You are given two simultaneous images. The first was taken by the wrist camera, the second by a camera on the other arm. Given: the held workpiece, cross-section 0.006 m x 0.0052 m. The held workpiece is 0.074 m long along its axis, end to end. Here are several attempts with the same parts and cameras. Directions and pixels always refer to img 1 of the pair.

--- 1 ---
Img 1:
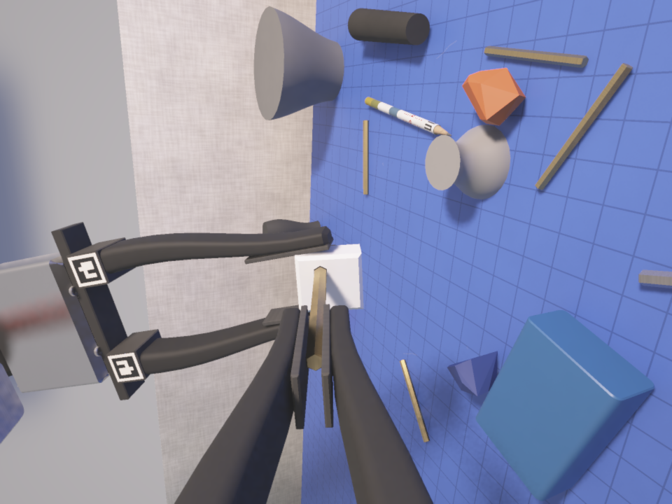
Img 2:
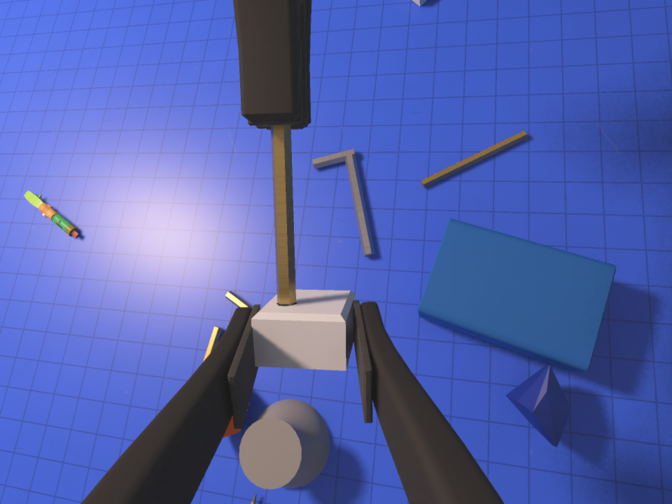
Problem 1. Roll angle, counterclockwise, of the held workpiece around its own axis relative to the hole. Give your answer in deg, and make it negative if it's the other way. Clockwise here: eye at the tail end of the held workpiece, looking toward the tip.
0
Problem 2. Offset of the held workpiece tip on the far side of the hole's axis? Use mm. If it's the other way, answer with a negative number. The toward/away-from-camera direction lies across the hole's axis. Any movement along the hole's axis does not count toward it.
0.0
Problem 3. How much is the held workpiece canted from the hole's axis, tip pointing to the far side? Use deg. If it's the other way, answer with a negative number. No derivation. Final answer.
0
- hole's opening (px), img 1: [320, 272]

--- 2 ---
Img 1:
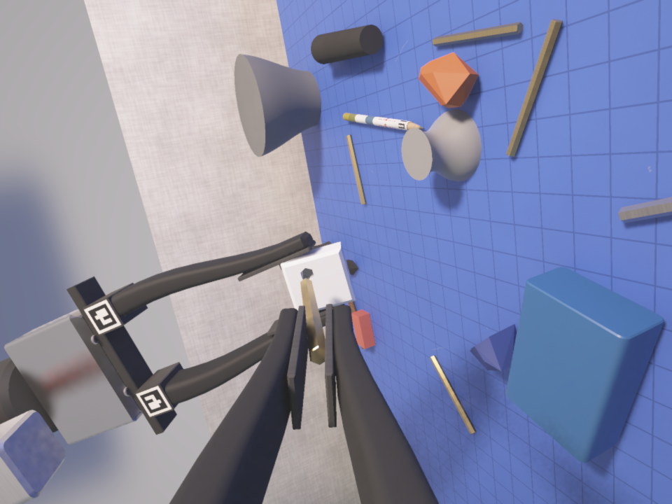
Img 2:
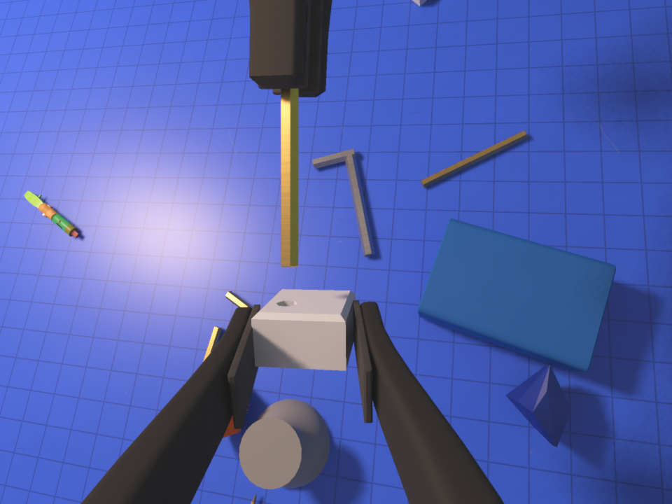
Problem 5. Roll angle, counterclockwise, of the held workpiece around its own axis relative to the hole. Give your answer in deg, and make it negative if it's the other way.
-13
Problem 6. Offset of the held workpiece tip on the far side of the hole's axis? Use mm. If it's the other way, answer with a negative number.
1.1
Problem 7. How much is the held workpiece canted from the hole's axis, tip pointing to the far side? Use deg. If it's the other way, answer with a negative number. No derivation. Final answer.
4
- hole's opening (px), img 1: [307, 274]

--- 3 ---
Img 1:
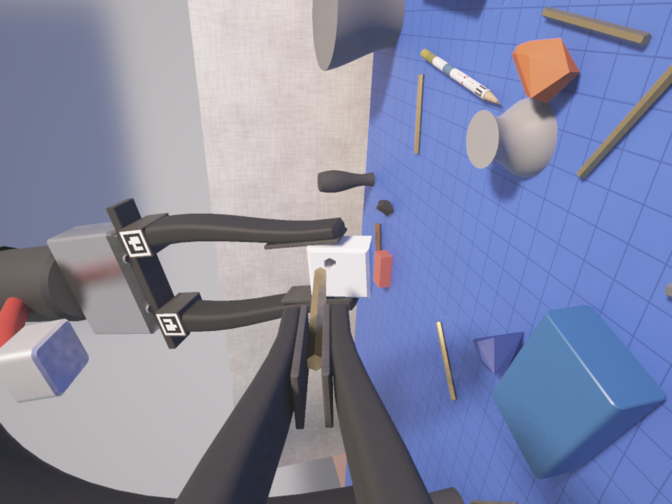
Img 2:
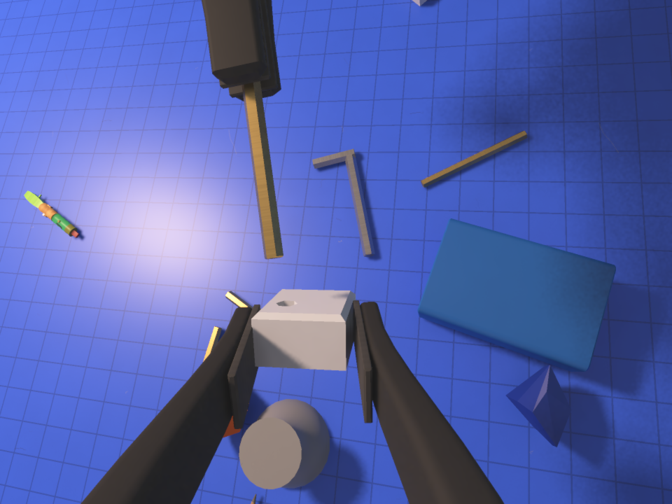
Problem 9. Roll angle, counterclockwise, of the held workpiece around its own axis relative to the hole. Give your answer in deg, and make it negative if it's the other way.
0
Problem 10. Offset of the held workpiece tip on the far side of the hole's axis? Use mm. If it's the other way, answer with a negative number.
-2.2
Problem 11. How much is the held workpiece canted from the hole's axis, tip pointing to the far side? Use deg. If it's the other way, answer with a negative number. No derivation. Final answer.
12
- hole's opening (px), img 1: [330, 263]
